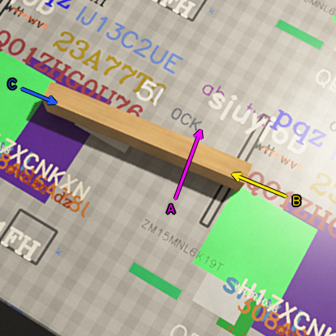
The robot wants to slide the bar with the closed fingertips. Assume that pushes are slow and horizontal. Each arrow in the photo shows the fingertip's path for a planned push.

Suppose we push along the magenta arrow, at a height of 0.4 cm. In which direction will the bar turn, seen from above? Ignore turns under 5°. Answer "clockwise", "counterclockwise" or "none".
counterclockwise
